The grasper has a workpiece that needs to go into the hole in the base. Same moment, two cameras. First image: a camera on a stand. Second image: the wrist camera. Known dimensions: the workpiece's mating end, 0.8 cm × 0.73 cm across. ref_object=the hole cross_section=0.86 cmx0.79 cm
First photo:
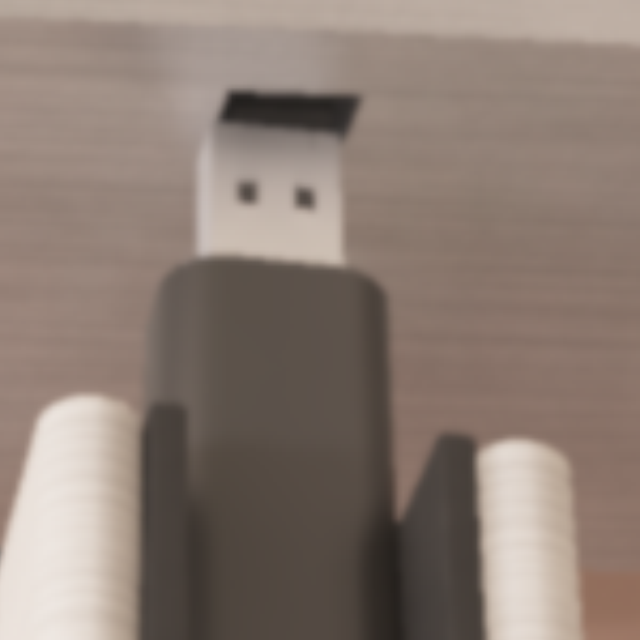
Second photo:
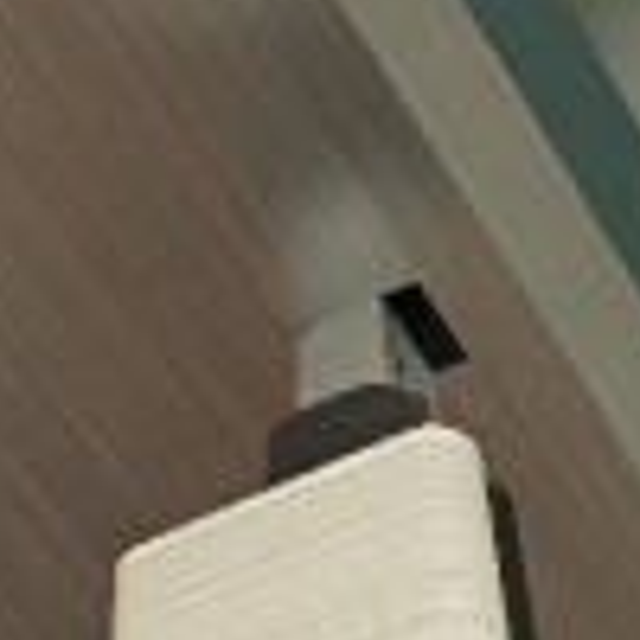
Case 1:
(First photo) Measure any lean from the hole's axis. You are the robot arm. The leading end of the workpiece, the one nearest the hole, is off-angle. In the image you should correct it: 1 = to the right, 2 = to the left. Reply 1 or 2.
2
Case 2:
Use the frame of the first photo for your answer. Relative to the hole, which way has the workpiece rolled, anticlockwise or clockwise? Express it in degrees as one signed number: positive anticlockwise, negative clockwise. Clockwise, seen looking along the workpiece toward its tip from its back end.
1
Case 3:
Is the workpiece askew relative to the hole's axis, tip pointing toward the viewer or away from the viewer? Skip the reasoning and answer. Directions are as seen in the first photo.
Away
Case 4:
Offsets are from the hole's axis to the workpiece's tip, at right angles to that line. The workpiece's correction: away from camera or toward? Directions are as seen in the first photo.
Toward the camera.
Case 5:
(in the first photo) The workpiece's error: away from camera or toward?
Away from the camera.
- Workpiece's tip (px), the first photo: [262, 161]
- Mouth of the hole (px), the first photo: [280, 130]
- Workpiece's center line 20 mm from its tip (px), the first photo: [266, 417]
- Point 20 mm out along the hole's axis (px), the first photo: [313, 397]
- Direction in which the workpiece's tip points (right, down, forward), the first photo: [0.11, -0.83, 0.54]
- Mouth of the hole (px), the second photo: [394, 339]
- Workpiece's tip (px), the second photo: [359, 352]
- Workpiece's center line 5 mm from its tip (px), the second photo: [364, 399]
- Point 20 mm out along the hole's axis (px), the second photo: [418, 565]
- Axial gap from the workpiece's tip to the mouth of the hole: 1 mm
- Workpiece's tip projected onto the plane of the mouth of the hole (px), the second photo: [359, 345]
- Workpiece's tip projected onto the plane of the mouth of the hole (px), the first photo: [261, 153]
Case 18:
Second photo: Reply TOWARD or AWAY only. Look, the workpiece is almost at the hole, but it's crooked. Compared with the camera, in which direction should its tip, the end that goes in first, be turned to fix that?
TOWARD
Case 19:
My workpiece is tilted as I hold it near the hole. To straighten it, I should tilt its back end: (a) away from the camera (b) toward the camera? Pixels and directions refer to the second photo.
a
